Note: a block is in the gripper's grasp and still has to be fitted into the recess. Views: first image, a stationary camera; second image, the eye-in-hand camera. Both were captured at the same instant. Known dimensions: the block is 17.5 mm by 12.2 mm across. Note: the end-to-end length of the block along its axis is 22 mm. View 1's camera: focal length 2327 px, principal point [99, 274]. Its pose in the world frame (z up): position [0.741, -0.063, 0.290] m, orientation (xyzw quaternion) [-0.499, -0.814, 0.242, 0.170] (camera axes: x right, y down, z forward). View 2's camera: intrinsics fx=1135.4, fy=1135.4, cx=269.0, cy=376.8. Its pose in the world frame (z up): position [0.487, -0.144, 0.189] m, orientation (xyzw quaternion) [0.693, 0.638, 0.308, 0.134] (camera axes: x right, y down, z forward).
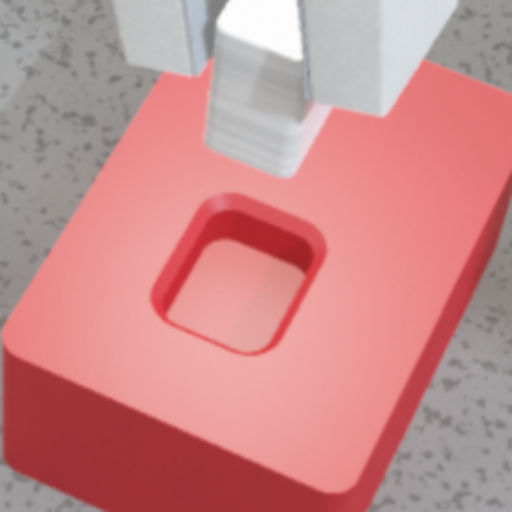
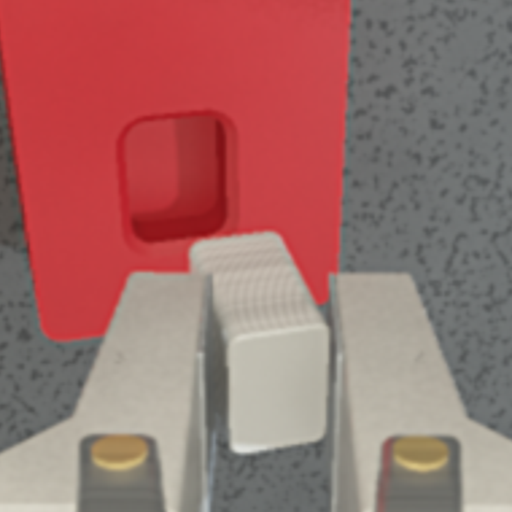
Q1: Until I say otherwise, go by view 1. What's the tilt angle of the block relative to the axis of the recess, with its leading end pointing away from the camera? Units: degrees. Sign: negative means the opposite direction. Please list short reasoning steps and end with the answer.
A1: If it were straight, the block would be seen about 39° from end-on
It's seen about 39° from end-on
Its tail end leans 39 - 39 = 0°
Final answer: 0

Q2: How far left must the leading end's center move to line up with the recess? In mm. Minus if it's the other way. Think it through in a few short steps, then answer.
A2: Leading end at [272, 115], recess at [239, 272]
Gap along the axis ≈ 33.6 mm
Pushed straight in, it lands at [248, 269]
Its miss has a component of 8.6 px right
Scale that way ≈ 7.41 px/mm
Offset = 8.6 / 7.41 = 1.2 mm
Final answer: +1.2
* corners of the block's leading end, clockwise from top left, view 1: [256, 49], [345, 84], [289, 184], [198, 146]
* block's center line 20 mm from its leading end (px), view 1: [289, 8]
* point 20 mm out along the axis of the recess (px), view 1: [252, 184]
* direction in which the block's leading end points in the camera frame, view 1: [-0.04, 0.56, 0.83]
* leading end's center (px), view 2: [235, 292]
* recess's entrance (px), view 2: [179, 186]
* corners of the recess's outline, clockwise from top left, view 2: [124, 128], [227, 117], [230, 238], [134, 251]
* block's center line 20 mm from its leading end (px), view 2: [274, 380]
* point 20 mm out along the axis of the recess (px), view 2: [207, 249]
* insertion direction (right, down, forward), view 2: [-0.26, -0.58, 0.77]
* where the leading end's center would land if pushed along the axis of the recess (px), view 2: [185, 179]

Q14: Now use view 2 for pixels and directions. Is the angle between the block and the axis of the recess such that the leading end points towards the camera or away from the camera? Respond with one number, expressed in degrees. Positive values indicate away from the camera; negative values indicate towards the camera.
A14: 0
